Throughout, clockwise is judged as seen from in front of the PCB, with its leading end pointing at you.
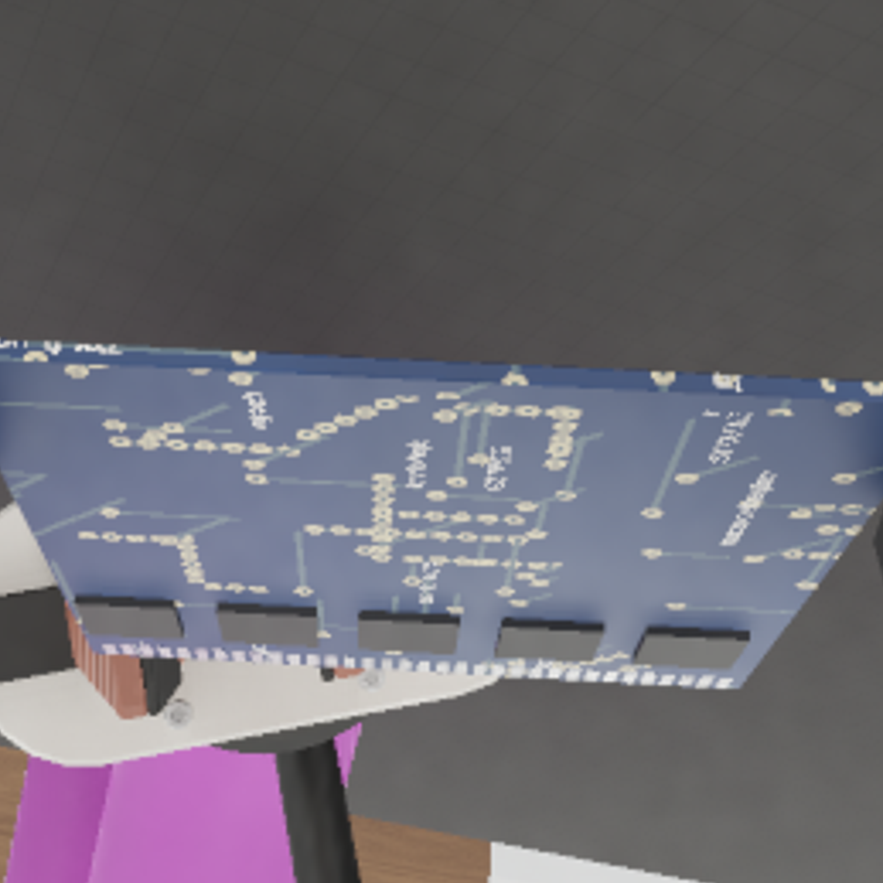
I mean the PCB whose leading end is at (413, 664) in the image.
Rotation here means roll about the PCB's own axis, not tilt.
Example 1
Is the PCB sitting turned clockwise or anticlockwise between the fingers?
clockwise
